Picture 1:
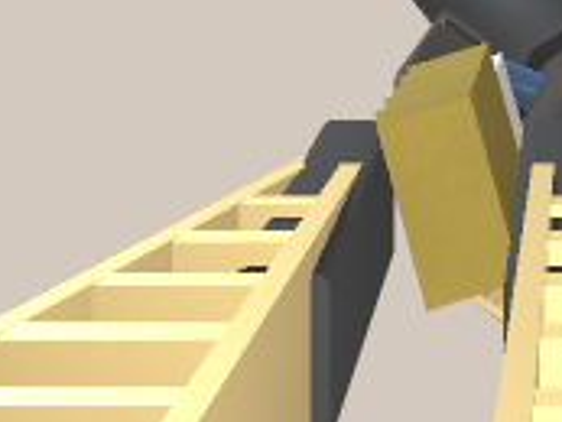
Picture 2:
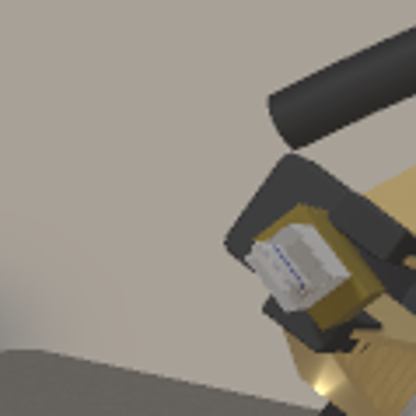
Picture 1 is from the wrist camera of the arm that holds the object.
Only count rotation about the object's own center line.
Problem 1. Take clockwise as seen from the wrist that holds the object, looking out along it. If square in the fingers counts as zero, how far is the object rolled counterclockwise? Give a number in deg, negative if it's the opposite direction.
+17

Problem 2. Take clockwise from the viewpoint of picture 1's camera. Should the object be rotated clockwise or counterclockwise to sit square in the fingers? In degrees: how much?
17° clockwise

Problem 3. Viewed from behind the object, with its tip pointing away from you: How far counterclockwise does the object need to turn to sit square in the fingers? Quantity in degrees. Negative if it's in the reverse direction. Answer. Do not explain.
-17
